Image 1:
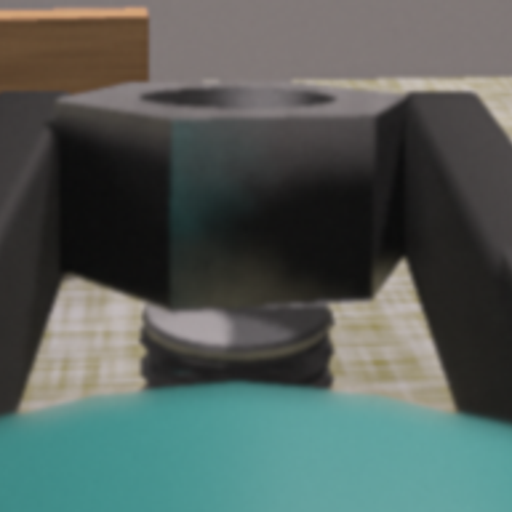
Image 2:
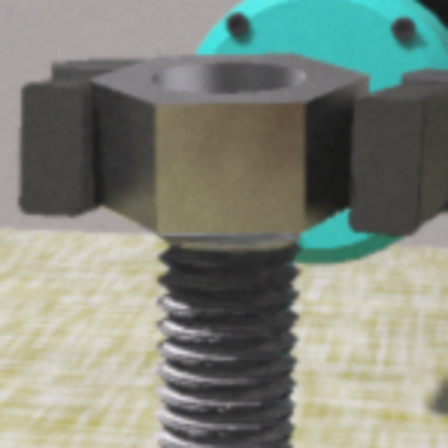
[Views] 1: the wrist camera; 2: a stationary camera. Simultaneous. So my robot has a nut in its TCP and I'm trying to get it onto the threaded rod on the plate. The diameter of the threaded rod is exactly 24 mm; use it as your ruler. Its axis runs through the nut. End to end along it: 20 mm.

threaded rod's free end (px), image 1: [236, 307]
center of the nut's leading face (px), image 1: [236, 263]
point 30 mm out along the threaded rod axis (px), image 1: [236, 62]
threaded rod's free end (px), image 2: [230, 227]
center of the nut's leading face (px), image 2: [228, 202]
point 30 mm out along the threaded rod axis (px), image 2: [235, 42]
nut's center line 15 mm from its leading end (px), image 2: [228, 110]
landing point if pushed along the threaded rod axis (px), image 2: [227, 230]
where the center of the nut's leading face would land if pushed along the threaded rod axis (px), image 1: [236, 299]

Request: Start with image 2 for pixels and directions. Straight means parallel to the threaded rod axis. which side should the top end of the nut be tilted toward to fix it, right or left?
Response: right

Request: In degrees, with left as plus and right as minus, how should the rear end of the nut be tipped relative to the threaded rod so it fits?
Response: -2°

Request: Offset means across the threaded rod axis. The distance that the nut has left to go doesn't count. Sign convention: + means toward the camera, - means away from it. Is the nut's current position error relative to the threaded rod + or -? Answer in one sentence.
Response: The error is +.

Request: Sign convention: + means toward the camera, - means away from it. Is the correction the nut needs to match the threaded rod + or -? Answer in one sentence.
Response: The correction is -.

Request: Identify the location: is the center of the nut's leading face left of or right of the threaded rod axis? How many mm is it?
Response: 0.3 mm left

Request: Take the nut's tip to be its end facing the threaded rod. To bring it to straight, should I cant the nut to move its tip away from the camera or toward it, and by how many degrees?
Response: Tip toward the camera, 6°

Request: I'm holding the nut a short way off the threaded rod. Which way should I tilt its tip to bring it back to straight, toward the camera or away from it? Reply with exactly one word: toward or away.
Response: toward

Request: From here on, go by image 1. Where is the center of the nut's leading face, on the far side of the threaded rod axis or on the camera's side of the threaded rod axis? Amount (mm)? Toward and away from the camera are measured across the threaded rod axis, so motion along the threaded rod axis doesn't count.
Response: 2.3 mm to the far side
